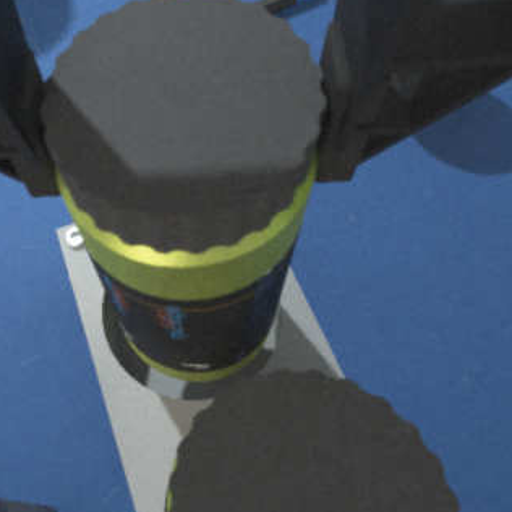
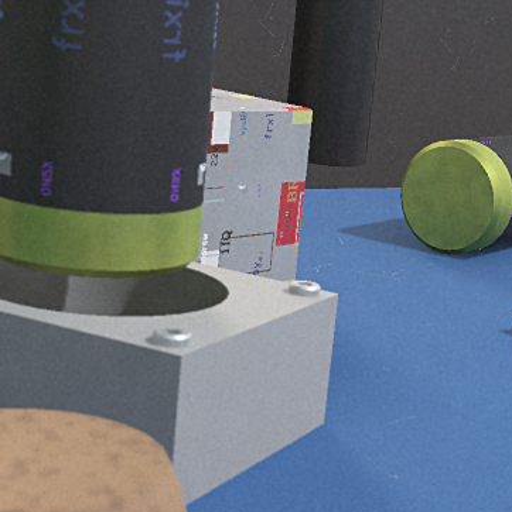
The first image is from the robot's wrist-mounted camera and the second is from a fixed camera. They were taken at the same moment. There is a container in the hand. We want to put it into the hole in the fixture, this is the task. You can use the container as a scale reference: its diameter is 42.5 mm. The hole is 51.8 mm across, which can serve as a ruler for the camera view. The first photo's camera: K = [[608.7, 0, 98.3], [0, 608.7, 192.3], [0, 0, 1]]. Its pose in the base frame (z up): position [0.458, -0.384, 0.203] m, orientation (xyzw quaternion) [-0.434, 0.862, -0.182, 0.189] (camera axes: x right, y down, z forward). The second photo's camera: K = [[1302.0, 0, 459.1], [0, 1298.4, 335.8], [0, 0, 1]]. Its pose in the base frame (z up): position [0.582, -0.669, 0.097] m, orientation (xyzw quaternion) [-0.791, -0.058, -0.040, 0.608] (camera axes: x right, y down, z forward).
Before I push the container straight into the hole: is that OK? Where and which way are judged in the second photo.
Yes. It's lined up and straight, so slide it straight in.
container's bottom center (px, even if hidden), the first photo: (194, 306)
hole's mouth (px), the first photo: (189, 307)
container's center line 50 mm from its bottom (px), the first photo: (188, 231)
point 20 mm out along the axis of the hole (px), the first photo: (186, 283)
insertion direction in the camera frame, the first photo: [0.17, 0.48, 0.86]
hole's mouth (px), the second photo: (100, 281)
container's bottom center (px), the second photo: (91, 254)
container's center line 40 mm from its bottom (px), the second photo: (102, 53)
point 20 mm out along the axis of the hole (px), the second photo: (106, 184)
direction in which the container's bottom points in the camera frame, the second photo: [-0.13, 0.96, 0.26]
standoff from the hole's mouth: 6 mm
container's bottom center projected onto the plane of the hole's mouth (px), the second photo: (89, 280)
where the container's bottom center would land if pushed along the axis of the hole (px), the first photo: (195, 312)
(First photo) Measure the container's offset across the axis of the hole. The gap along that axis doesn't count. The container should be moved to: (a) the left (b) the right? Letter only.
a
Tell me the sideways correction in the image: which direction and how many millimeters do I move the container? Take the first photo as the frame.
Left, 2 mm
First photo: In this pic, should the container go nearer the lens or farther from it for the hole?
Farther
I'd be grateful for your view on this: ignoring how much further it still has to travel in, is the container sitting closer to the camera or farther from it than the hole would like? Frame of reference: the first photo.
closer
